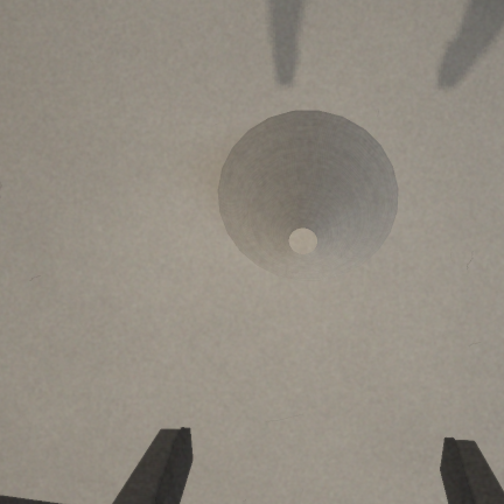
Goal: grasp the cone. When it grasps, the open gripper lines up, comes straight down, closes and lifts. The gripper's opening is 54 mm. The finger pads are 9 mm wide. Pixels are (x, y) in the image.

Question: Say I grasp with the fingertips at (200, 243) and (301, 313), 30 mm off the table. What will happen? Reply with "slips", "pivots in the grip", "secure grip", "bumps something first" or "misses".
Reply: misses
